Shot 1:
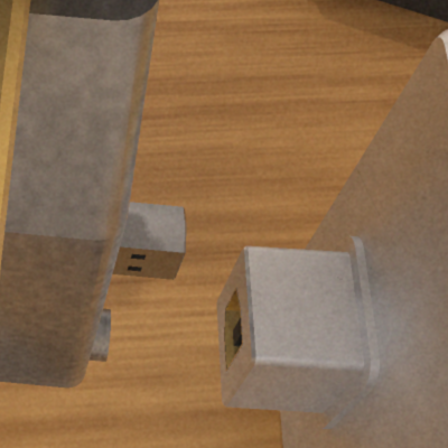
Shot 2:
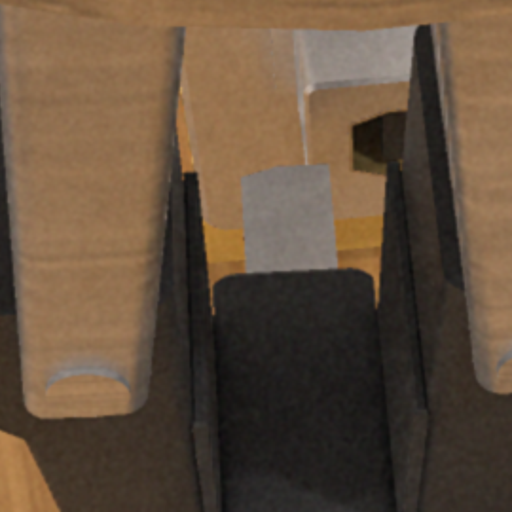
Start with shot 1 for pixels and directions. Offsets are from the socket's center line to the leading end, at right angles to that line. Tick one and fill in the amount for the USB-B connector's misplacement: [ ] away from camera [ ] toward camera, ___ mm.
Away from camera, 2 mm

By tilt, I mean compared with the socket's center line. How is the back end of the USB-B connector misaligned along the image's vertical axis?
Tilted up

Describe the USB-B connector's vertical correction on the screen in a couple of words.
Move it down

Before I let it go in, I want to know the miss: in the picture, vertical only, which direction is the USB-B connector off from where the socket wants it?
Up

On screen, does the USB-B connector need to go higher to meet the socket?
No
